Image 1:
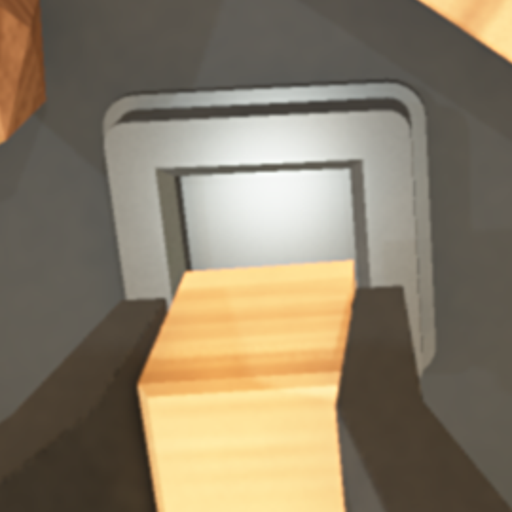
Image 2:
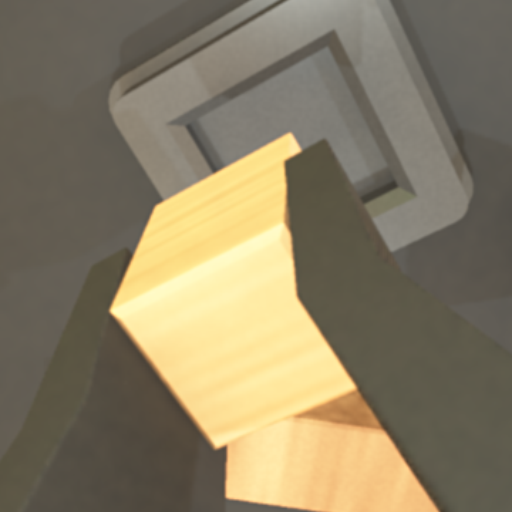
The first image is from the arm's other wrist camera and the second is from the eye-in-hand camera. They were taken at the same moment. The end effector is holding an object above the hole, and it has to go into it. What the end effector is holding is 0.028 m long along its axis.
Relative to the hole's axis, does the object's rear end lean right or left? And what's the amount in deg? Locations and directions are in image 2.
Left, 1°
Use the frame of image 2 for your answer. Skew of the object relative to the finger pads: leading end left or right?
Right
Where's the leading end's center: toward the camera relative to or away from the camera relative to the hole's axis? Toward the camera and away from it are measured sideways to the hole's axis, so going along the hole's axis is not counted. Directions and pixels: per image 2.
Away
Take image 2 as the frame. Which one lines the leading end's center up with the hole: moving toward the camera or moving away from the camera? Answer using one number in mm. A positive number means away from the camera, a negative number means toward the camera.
-2.2
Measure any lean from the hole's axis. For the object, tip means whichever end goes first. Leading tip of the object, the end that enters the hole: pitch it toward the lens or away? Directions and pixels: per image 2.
Away
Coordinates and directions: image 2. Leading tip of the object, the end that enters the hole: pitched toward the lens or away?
Toward the lens
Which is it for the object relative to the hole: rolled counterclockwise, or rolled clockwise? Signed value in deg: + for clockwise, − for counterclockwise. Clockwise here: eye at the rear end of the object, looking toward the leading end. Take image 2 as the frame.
-1
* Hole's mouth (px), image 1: (267, 260)
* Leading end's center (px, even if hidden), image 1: (278, 339)
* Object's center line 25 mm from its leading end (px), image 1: (256, 456)
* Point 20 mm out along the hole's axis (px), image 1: (246, 326)
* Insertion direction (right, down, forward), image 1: [0.07, -0.32, 0.94]
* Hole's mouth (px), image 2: (292, 160)
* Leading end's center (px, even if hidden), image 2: (261, 230)
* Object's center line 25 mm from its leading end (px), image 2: (247, 333)
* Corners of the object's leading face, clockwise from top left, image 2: (166, 206), (287, 140), (354, 255), (237, 311)
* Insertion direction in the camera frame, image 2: [0.06, -0.45, 0.89]
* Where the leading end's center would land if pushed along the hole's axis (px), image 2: (267, 173)
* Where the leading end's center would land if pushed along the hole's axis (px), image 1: (298, 259)
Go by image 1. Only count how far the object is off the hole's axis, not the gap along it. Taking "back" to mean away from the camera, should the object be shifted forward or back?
back
